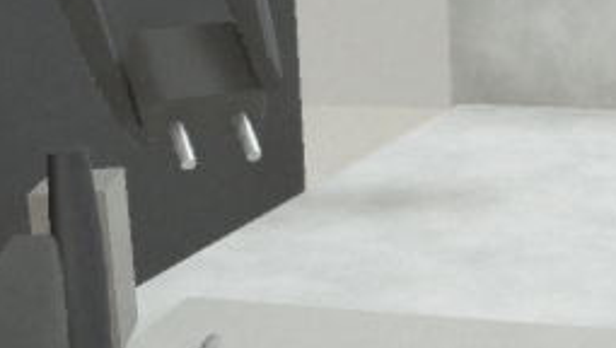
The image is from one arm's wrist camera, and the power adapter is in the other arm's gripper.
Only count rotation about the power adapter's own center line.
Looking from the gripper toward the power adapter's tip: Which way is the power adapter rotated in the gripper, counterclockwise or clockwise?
Counterclockwise
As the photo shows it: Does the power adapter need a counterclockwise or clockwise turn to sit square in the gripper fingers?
Counterclockwise
